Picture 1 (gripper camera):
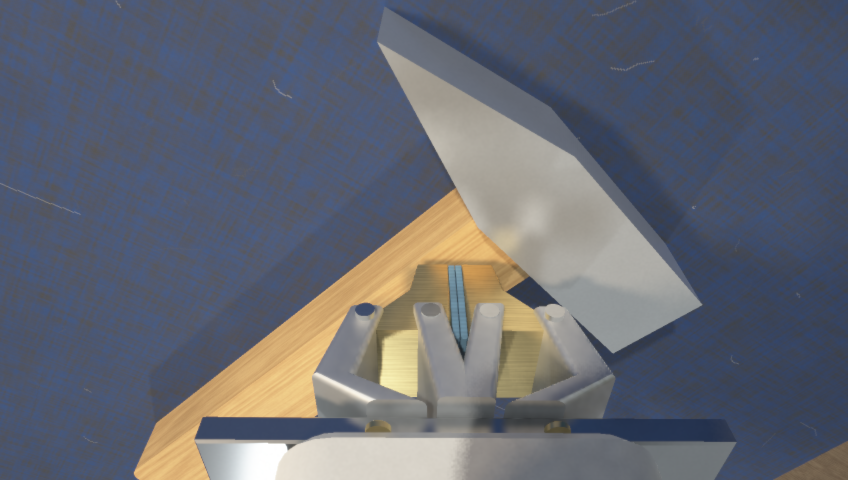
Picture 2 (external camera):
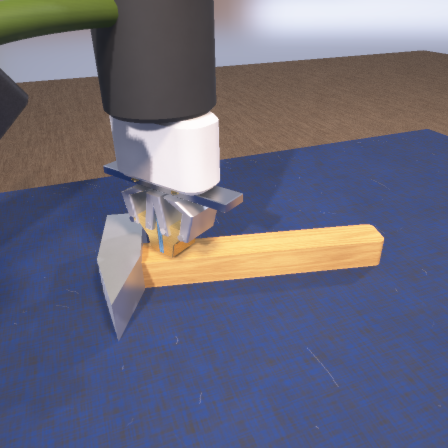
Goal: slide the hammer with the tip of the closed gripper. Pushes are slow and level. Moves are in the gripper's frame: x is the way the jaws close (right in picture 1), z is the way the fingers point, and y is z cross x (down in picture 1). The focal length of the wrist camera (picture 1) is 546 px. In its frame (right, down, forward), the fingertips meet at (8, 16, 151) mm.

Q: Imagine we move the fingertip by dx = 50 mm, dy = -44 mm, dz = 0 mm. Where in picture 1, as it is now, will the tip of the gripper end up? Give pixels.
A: (679, 156)

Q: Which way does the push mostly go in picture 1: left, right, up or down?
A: right

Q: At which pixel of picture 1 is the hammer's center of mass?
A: (526, 226)

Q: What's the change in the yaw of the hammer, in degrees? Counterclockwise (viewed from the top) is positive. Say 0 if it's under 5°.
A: 0

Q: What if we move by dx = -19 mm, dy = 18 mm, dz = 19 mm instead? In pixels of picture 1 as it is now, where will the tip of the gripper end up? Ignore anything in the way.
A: (388, 299)

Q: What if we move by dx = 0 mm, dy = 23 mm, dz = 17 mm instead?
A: (447, 314)
